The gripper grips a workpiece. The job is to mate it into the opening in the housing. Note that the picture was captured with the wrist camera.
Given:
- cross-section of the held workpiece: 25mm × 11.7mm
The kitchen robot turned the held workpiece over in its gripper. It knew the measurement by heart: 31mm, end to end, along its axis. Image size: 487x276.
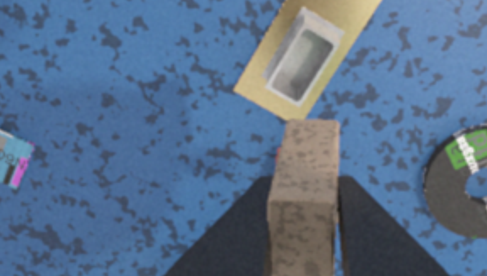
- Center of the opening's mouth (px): (302, 66)
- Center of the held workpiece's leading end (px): (313, 167)
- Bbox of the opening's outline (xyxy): [269, 27, 335, 103]
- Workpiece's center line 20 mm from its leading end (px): (306, 220)
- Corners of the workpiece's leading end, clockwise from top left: (286, 117), (339, 119), (337, 213), (288, 210)
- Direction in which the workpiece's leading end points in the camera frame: [0.11, -0.45, 0.88]
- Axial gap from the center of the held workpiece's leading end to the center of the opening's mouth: 86 mm
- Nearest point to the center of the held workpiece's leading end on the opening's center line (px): (299, 166)
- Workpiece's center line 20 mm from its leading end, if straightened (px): (314, 211)
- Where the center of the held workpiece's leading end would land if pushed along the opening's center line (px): (310, 66)

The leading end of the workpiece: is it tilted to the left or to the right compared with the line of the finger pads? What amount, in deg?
5 deg right

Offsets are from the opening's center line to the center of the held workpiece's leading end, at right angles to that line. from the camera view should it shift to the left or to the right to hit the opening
to the left

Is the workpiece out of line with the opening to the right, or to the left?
right

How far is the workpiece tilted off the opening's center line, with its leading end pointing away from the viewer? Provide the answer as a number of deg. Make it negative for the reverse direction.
-6

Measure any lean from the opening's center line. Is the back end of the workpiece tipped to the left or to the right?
left

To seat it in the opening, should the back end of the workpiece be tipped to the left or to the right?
right

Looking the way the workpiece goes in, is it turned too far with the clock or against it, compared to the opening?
Against it

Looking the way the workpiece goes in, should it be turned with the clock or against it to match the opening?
With it
